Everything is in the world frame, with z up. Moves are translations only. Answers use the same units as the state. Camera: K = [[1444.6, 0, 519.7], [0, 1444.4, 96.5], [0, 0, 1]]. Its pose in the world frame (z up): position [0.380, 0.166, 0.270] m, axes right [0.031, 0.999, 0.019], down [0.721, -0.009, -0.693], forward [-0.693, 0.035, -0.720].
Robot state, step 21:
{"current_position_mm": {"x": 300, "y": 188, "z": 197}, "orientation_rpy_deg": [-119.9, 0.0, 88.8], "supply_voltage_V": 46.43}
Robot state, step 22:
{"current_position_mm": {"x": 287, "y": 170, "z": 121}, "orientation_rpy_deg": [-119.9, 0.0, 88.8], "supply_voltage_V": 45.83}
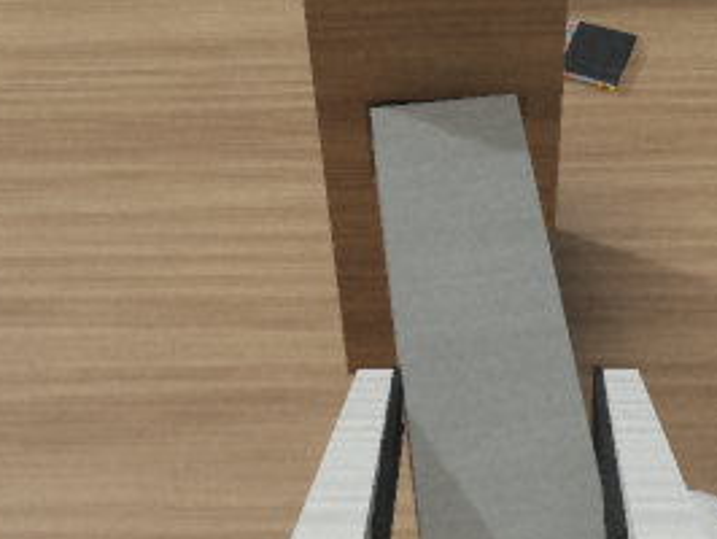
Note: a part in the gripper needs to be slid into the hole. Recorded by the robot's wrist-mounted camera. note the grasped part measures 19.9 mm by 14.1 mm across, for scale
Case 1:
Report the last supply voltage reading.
45.83 V
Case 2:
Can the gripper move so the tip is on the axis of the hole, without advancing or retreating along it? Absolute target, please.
{"x": 287, "y": 170, "z": 115}
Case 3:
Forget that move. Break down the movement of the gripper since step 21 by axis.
{"x": -13, "y": -18, "z": -76}
